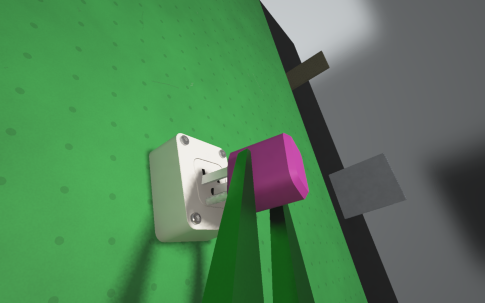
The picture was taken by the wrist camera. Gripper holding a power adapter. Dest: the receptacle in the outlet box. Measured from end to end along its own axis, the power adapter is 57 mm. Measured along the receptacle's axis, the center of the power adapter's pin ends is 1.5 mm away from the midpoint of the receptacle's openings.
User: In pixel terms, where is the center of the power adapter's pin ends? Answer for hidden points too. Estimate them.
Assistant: (207, 193)

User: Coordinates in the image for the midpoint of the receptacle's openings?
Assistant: (212, 183)

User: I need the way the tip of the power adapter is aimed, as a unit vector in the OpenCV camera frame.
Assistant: [-0.88, 0.32, 0.34]

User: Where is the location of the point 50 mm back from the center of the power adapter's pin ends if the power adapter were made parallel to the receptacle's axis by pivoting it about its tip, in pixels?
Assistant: (279, 159)

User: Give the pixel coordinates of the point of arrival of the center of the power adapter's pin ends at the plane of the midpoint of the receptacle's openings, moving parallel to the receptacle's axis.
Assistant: (205, 194)

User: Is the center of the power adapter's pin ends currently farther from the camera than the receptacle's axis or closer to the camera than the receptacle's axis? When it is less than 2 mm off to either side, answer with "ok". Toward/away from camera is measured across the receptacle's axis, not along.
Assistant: closer

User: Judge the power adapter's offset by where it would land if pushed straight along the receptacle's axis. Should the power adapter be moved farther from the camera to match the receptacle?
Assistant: Yes

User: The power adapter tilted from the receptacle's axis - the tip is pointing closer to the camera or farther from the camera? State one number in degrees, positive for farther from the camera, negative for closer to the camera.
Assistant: -8

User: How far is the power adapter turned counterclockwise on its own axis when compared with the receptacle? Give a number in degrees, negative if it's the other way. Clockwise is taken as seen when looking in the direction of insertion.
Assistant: -20

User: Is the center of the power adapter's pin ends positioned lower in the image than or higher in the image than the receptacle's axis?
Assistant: lower
